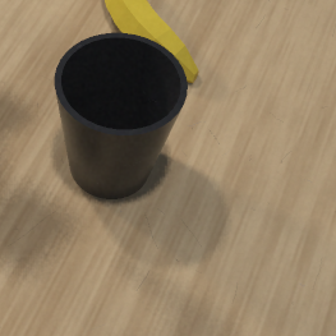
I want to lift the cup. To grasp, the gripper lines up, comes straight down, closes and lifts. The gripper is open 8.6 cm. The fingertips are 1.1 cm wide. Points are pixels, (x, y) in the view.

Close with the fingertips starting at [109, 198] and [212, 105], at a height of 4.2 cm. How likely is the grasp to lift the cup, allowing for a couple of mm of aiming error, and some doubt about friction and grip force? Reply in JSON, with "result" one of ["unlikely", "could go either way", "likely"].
{"result": "unlikely"}
